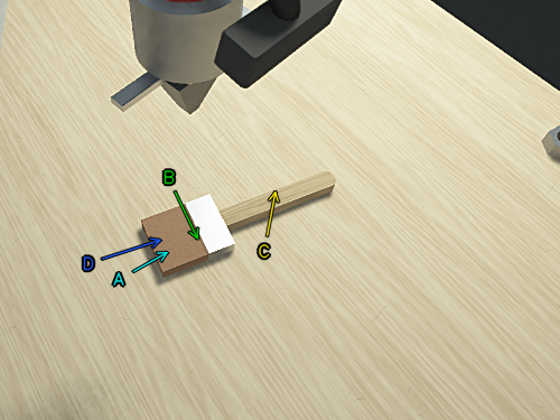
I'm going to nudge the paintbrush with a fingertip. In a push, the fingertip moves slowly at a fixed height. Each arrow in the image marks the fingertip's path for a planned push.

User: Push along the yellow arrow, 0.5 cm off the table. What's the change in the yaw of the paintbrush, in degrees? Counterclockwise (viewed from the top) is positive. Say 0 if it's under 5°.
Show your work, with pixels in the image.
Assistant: The push goes from (267, 235) to (275, 192).
In the image, it goes mostly up.
The center of mass is at (222, 221).
The push's line passes right of the center of mass.
Pushing up, right of the center of mass, turns it counterclockwise.
Answer: 14
